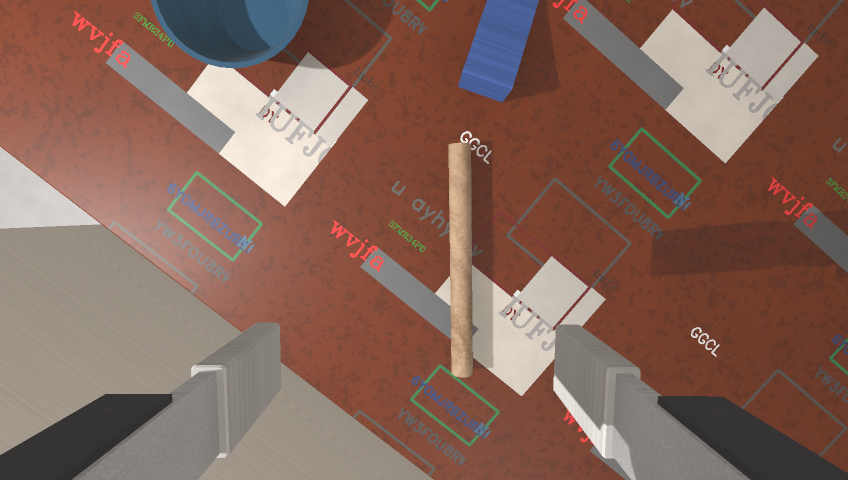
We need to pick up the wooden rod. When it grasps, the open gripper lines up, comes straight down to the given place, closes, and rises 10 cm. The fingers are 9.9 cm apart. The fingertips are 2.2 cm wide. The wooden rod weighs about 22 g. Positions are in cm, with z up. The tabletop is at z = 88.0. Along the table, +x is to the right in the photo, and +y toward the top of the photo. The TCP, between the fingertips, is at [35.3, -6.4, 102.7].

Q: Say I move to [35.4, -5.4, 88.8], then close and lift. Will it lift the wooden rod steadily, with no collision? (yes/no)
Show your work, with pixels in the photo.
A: Open fingertips: [355, 267] and [486, 268]
Their height above the table: 0.8 cm
Way in: clear.
The fingers overlap it by 0.9 cm from their tips.
Width at the pads: 1.5 cm
Once gripped, the pads press on it head-on.
Weight: about 22 g
Center of mass: [460, 261], 0.5 cm horizontally from the middle of where it's gripped
The pads can hold that.
Answer: yes

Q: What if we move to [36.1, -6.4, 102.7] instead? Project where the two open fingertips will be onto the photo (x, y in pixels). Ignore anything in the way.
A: [305, 356] and [578, 357]

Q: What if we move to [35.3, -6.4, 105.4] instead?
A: [243, 395] and [589, 397]
